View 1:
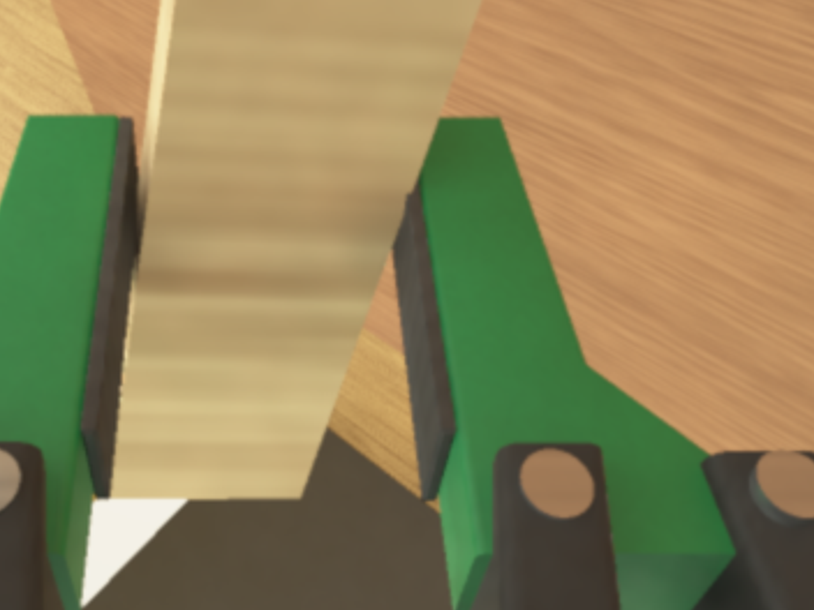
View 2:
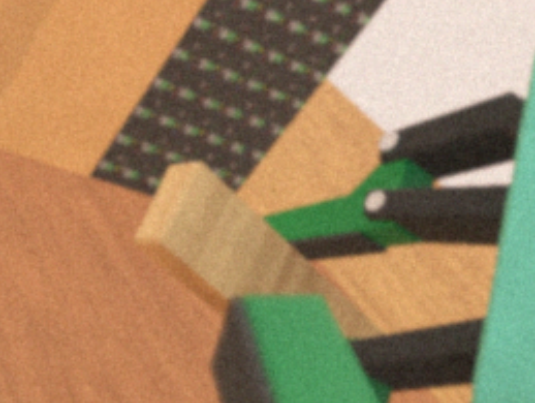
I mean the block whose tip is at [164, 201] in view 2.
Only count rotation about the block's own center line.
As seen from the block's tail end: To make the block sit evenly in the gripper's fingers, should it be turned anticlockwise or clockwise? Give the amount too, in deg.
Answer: 5° clockwise
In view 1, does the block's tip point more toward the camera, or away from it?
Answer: Away
